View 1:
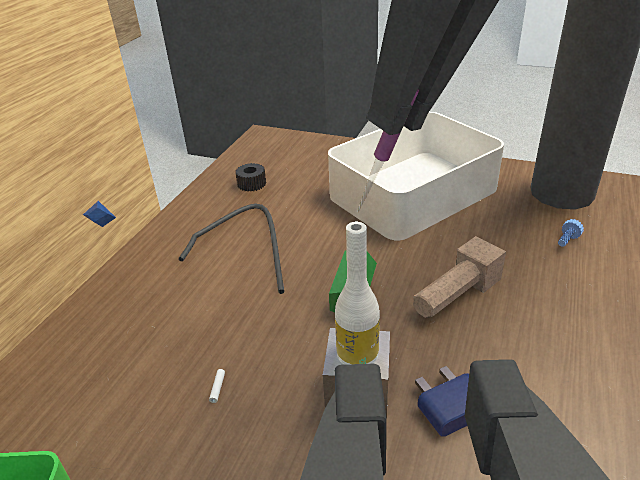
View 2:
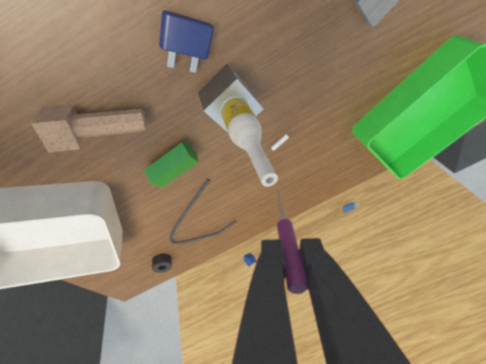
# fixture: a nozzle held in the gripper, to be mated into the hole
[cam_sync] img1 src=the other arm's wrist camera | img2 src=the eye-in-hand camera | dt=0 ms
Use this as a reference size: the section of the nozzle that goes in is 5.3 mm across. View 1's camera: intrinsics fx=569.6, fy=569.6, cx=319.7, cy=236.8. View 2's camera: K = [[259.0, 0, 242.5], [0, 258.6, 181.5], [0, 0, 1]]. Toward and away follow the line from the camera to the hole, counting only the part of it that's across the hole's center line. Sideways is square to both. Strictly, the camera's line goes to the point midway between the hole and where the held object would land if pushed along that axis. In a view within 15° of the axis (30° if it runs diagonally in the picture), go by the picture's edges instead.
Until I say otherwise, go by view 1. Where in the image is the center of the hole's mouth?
(356, 227)

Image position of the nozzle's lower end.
(357, 211)

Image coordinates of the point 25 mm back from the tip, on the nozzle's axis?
(372, 176)

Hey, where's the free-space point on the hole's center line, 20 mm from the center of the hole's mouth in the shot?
(355, 199)

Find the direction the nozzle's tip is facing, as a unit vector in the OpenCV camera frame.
[-0.30, 0.77, 0.56]

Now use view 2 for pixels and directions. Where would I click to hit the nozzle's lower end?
(277, 189)

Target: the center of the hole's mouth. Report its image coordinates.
(269, 180)

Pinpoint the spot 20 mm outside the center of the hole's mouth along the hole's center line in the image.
(279, 199)

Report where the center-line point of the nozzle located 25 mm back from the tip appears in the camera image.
(281, 211)

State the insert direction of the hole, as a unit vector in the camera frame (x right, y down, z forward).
[-0.26, -0.66, 0.70]

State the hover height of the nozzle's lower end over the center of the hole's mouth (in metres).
0.012

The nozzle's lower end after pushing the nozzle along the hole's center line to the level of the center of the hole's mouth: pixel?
(271, 178)

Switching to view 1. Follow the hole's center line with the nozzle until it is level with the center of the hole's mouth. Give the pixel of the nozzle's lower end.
(357, 229)

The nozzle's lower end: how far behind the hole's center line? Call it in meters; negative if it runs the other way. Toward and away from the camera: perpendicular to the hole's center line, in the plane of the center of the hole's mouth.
-0.002

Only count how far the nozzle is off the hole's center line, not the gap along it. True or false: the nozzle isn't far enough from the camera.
True

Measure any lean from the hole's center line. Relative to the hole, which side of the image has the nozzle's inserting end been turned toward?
Left

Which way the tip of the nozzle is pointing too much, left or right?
It points too much to the left.
